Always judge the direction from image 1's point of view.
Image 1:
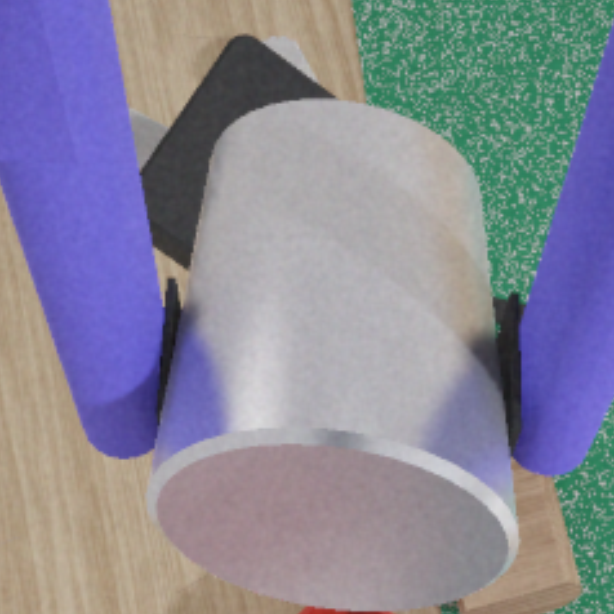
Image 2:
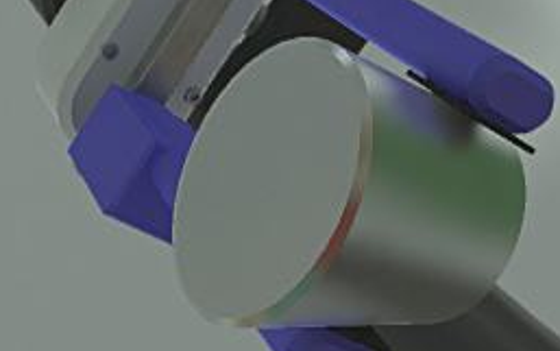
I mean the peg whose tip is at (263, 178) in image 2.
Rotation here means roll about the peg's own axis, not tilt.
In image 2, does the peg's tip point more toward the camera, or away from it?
toward
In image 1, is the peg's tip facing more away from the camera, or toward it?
away
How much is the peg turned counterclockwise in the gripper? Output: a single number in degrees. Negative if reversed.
-9.2
